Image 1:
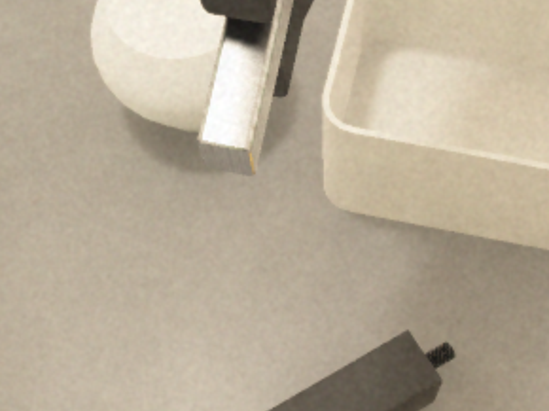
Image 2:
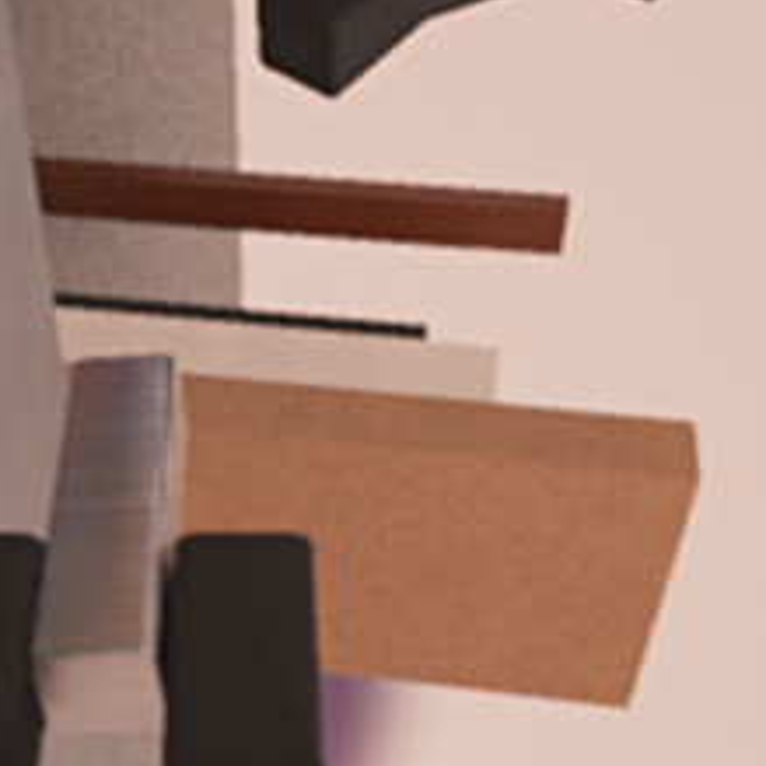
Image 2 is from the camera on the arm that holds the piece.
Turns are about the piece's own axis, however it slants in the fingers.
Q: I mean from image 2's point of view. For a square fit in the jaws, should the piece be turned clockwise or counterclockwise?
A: Clockwise

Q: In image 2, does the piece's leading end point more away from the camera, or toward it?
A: Away

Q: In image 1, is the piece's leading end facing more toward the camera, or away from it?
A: Toward
